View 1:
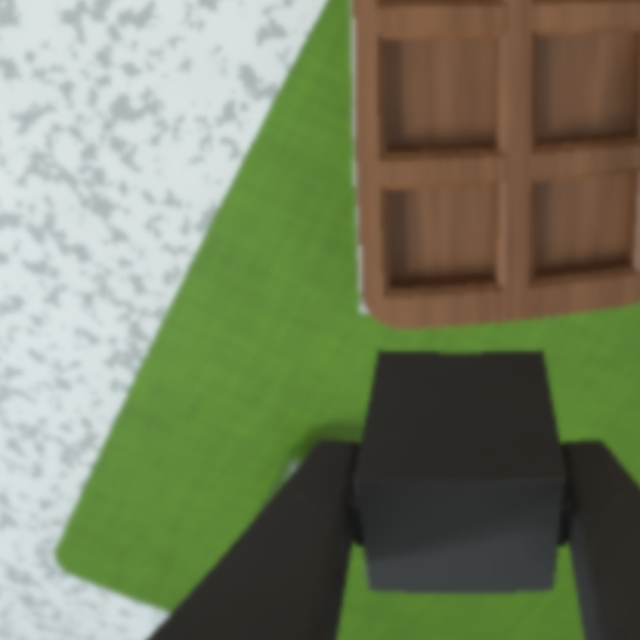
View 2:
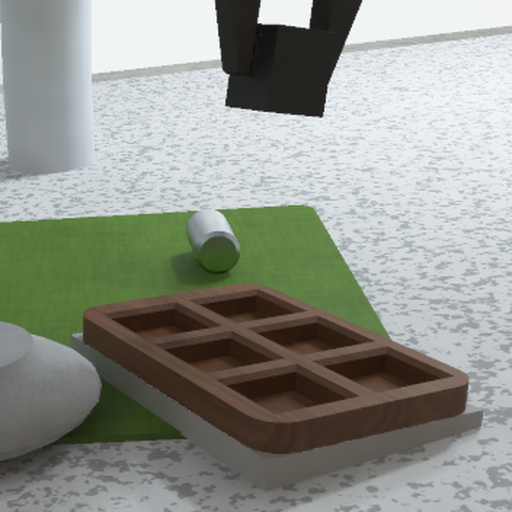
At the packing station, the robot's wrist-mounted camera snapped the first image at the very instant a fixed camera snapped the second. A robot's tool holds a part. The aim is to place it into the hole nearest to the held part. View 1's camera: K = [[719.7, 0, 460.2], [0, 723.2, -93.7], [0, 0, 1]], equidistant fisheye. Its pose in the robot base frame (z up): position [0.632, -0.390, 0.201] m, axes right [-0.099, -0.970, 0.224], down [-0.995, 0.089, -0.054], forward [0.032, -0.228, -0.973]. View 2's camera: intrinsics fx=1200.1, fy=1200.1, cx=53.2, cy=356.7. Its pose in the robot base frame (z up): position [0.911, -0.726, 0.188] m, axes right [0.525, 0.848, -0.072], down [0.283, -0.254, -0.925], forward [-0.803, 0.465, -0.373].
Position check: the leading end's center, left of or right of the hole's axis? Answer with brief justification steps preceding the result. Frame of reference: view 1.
Leading end at [460, 410], hole at [444, 241]
Gap along the axis ≈ 79.1 mm
Pushed straight in, it lands at [417, 243]
Its miss has a component of 27.1 px left
Scale that way ≈ 3.62 px/mm
Offset = 27.1 / 3.62 = 7.5 mm
Final answer: left
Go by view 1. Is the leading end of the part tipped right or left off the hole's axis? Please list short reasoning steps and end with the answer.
Leading end at [460, 410]
30 mm back along its center line: [460, 531]
If it were straight, that would be at [492, 522]
The difference has a component of 33.6 px left
At about 7.05 px/mm, that's 33.6 / 7.05 = 4.8 mm
Its tail end leans asin(4.8 / 30) = 9° that way, so its leading end points right
Final answer: right
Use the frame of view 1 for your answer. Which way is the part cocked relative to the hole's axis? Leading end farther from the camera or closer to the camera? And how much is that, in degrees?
1° closer
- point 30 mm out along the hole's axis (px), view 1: [461, 288]
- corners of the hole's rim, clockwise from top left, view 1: [387, 191], [500, 186], [499, 285], [390, 292]
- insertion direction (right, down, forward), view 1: [-0.15, 0.05, 0.99]
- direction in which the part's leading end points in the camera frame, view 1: [0.00, 0.00, 1.00]
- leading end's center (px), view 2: [273, 112]
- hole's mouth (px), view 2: [247, 305]
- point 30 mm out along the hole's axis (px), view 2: [251, 235]
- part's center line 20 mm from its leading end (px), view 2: [280, 60]
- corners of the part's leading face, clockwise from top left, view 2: [226, 106], [280, 112], [321, 117], [266, 112]
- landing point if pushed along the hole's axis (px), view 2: [262, 302]
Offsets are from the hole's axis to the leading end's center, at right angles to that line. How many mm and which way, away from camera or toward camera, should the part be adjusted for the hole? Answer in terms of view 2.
4.7 mm toward the camera.
